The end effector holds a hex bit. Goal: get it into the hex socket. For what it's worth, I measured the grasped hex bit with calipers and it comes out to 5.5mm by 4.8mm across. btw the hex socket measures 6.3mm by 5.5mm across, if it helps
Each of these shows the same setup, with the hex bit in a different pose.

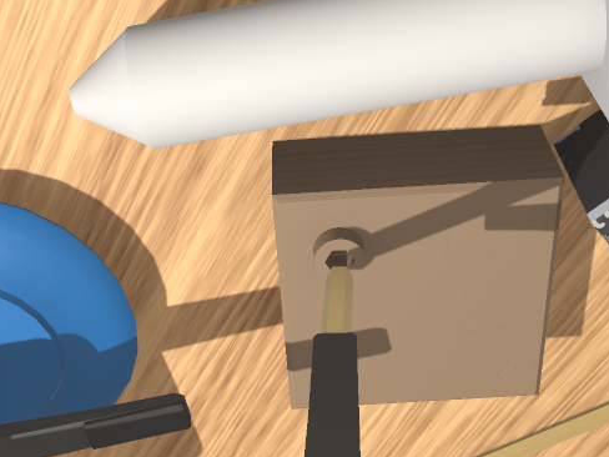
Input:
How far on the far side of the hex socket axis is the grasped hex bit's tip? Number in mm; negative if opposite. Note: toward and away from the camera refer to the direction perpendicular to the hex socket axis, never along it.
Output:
-0.1
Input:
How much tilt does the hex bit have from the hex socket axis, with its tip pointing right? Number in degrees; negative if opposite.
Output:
3
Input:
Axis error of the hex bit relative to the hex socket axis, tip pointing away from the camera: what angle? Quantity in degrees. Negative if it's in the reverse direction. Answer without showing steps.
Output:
12
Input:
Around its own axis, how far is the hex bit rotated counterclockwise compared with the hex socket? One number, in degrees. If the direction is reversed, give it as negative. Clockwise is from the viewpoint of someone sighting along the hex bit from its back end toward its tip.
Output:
0
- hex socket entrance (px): (339,261)
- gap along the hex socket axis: 6.0 mm

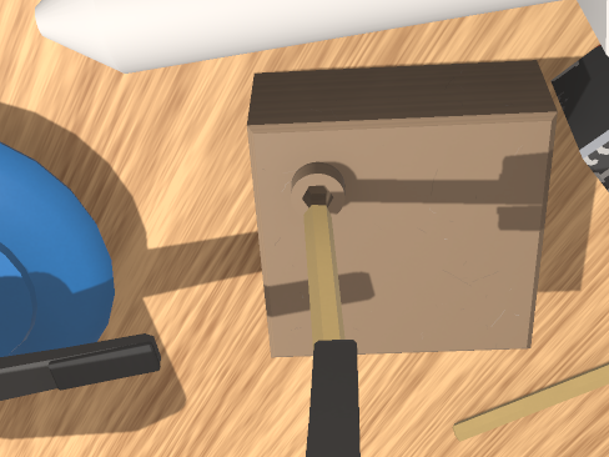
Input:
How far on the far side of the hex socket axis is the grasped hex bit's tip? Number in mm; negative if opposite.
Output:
1.2
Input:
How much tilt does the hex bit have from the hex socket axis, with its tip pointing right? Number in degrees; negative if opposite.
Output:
-3
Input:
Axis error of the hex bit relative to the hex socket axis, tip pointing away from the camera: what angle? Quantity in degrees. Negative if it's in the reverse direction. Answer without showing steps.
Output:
-1
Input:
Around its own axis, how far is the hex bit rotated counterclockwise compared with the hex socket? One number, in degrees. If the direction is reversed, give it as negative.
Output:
-10
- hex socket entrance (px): (317,198)
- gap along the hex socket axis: 4.5 mm

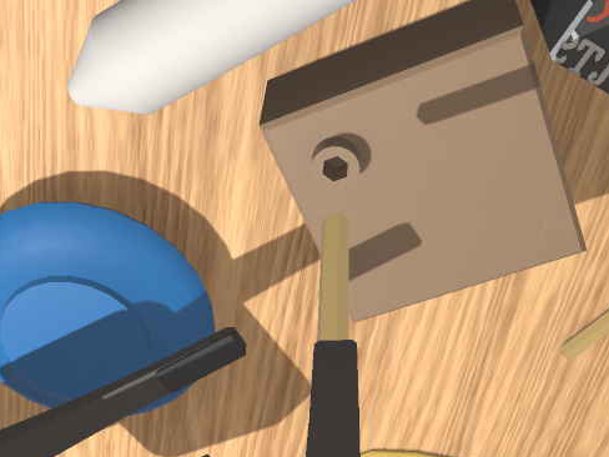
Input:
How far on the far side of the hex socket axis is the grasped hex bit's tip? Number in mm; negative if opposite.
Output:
-3.5
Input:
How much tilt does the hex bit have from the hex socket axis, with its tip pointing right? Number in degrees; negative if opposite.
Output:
-1
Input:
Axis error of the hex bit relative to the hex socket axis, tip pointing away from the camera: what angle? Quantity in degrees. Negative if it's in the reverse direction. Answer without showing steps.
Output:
0
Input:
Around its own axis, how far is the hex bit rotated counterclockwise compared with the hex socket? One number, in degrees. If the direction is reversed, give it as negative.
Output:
-5
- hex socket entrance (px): (335,168)
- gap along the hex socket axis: 29.0 mm
